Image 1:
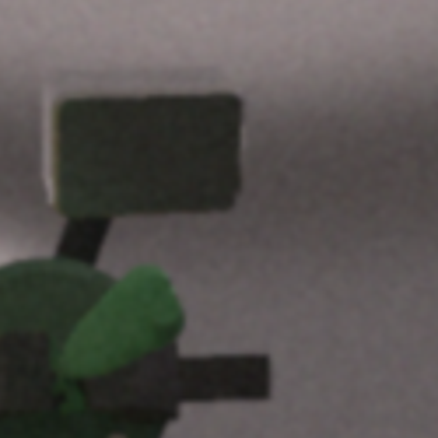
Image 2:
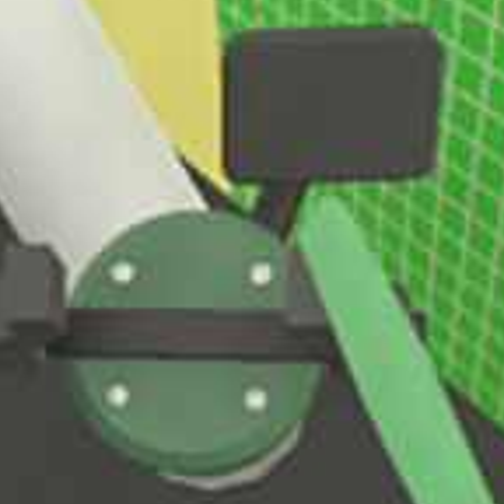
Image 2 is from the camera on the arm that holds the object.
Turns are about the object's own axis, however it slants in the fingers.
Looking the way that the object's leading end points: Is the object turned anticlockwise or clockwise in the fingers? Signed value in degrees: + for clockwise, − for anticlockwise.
23
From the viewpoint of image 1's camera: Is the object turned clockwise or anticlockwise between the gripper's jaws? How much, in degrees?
Anticlockwise, 23 degrees
